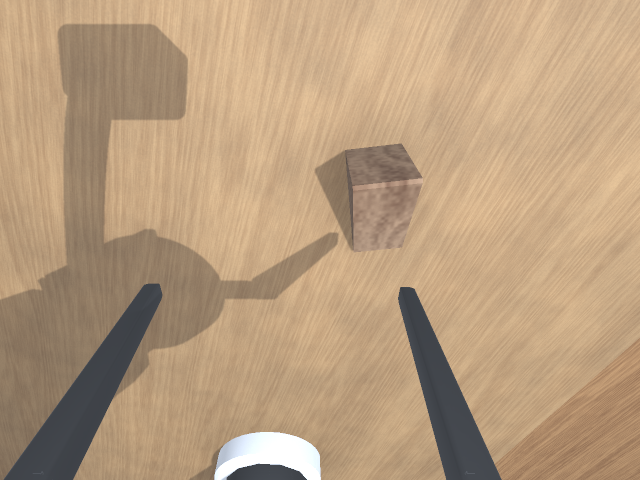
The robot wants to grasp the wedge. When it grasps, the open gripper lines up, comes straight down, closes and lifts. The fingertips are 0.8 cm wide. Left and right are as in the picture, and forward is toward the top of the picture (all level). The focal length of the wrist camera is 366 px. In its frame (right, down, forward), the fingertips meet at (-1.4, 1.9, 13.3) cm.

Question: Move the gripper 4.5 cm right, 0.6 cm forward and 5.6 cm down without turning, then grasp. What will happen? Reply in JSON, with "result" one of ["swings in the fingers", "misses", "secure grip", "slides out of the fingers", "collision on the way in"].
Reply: {"result": "secure grip"}

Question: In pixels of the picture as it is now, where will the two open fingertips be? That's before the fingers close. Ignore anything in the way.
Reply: (293, 203) and (470, 206)

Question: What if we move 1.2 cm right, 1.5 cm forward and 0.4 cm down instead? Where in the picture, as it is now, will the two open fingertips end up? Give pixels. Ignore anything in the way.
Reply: (189, 250) and (435, 254)
